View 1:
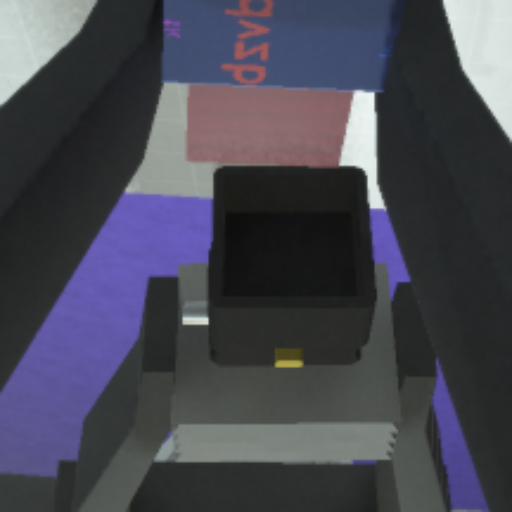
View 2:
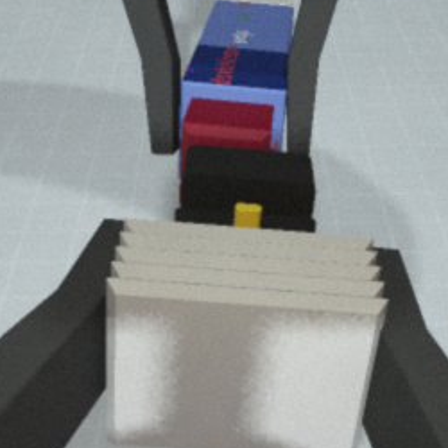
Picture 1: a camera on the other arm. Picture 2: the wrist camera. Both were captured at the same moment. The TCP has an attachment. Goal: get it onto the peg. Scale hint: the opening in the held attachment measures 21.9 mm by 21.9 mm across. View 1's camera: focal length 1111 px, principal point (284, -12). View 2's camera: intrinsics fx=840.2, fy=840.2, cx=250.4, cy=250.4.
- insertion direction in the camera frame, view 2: [0.06, -0.49, 0.87]
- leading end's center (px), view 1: (292, 232)
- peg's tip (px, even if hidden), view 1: (261, 112)
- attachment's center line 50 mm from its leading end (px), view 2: (240, 351)
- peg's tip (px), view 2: (223, 171)
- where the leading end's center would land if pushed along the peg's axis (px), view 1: (307, 138)
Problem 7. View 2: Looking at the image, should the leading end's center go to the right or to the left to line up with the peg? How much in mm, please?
left, 6.1 mm
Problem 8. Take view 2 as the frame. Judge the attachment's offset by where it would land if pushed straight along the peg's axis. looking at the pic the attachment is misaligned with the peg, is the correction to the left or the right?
to the left
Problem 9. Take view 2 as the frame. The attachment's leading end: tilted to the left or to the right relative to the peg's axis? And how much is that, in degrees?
left, 3°
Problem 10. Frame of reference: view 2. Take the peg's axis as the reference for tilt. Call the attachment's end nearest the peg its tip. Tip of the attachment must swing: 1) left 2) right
2
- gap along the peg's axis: 25.1 mm
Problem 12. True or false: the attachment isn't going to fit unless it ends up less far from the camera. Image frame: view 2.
False
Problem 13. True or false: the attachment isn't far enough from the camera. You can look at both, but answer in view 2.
True
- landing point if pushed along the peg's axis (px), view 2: (252, 157)
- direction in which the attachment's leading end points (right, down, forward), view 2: [0.01, -0.51, 0.86]
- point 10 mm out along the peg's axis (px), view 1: (257, 152)
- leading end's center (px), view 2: (245, 204)
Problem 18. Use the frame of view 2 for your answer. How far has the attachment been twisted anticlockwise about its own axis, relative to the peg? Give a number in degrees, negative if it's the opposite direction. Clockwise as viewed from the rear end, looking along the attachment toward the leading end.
-1
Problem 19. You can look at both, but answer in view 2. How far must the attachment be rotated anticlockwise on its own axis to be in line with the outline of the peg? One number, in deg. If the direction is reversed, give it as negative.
1
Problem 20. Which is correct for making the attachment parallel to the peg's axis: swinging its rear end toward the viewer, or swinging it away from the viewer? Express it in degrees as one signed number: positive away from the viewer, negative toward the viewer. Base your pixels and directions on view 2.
-1
